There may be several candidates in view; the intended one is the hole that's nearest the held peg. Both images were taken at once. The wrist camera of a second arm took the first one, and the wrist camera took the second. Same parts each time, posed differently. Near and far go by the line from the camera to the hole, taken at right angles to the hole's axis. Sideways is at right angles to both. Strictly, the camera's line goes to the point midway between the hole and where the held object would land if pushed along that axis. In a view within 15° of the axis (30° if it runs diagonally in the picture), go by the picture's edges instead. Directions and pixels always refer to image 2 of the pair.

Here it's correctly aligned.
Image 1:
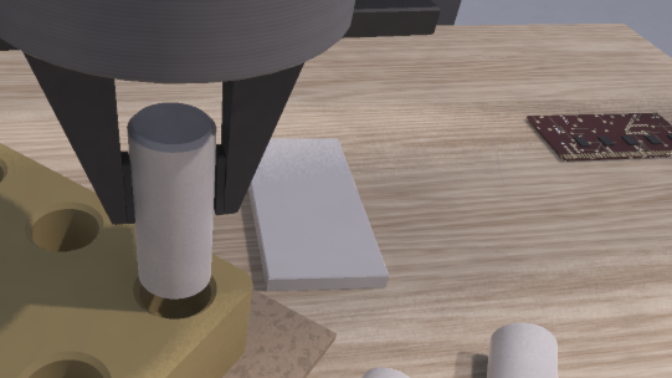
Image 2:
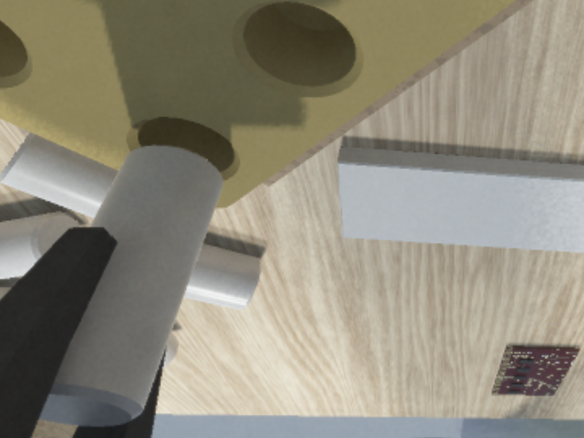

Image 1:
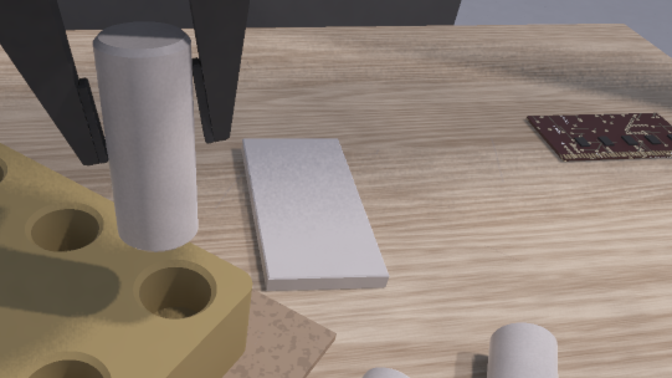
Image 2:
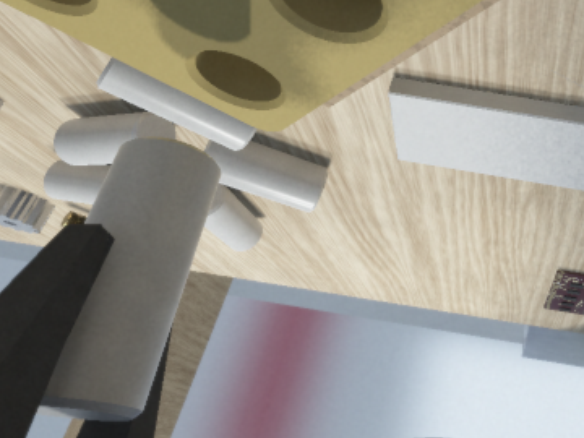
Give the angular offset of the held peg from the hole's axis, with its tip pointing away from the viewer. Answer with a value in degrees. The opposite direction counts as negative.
5
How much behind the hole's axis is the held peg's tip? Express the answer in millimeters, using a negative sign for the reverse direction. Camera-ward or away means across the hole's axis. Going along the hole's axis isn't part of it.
-2

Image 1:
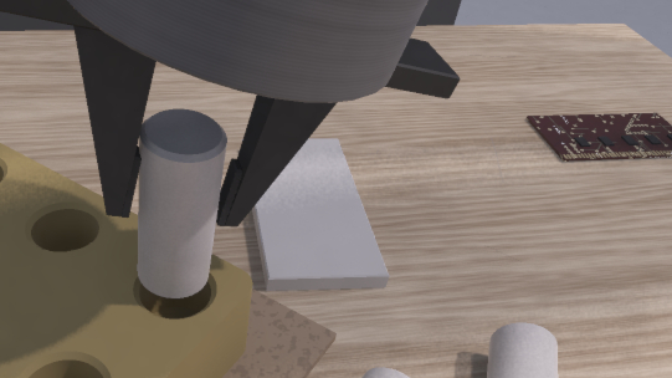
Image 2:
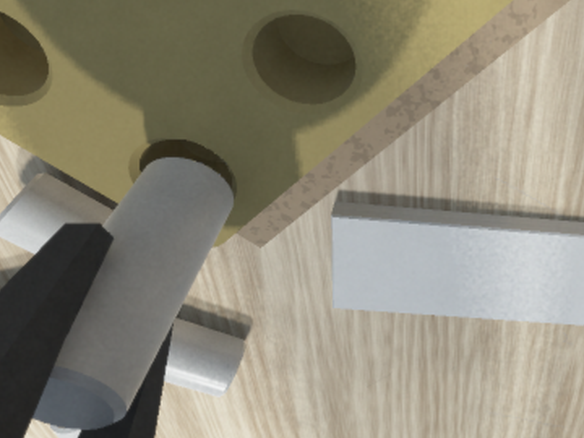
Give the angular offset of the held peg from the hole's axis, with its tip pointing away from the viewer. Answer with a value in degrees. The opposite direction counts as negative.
-5
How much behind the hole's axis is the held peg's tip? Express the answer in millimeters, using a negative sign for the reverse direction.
-2

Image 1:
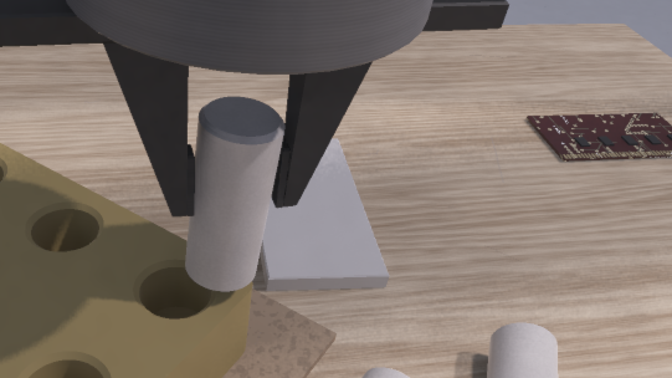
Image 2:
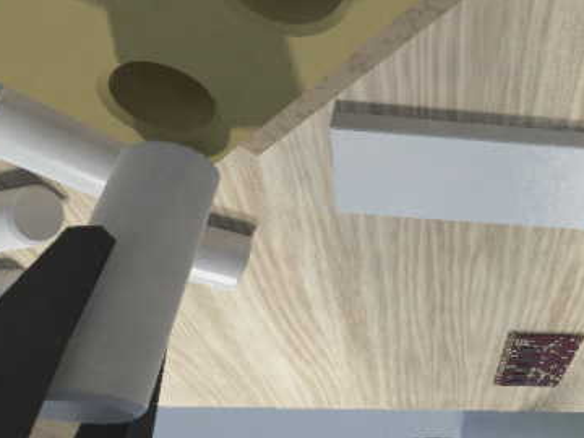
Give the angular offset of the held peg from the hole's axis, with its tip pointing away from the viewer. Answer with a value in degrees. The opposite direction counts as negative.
-3
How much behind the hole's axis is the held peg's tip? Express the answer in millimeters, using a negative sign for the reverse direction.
11
